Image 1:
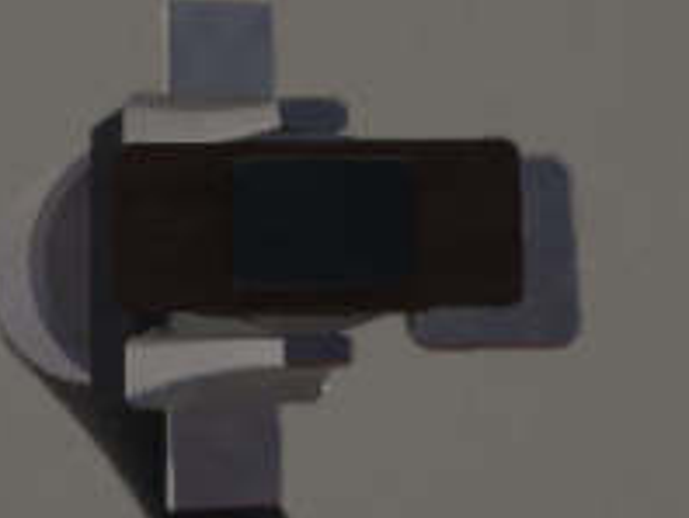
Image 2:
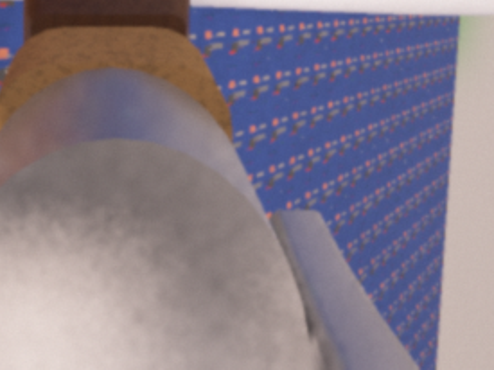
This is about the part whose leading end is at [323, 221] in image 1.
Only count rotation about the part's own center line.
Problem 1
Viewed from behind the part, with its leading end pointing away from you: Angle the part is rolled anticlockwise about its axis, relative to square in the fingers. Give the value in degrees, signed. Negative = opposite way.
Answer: 0.0
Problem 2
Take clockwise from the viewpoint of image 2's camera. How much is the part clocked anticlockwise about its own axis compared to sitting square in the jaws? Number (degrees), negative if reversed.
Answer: 0.0
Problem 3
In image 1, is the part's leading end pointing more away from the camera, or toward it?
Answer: Toward
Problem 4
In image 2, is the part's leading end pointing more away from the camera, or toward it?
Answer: Away
